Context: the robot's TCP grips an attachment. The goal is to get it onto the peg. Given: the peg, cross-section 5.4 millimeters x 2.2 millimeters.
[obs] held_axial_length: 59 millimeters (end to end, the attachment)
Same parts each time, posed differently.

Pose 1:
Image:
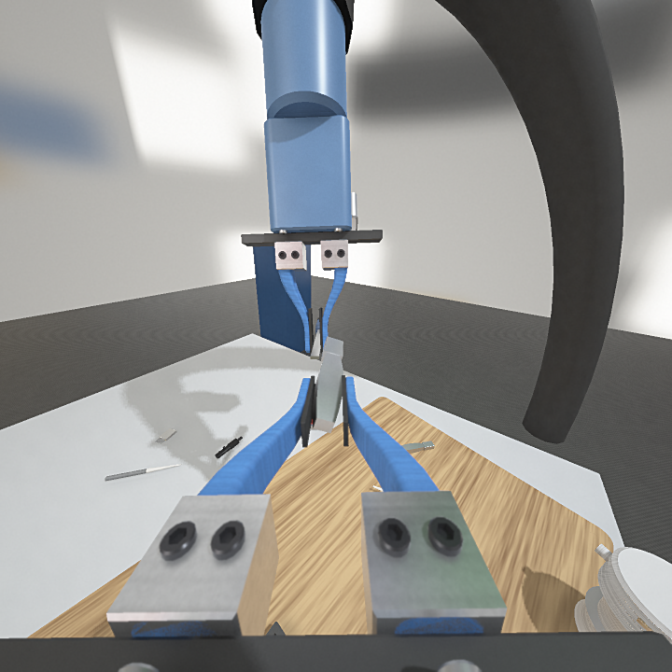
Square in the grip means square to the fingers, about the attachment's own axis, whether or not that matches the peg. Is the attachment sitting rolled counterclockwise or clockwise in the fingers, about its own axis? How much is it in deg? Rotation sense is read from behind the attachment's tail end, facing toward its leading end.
clockwise, 19°
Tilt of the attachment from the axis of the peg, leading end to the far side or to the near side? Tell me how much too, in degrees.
near side, 8°
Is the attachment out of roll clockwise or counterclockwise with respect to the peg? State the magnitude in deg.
clockwise, 20°
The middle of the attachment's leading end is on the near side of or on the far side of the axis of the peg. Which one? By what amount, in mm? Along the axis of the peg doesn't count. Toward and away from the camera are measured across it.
near side, 16 mm

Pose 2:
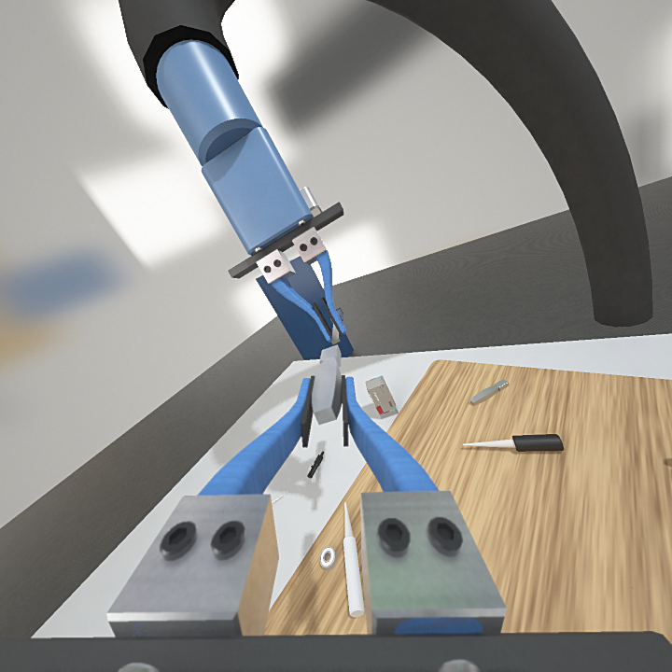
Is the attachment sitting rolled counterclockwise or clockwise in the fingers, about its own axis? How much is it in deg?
counterclockwise, 19°
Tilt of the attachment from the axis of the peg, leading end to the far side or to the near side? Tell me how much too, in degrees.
0°
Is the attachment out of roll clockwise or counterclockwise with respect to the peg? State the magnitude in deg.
clockwise, 9°
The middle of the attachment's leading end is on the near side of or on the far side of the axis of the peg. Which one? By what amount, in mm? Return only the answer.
near side, 1 mm
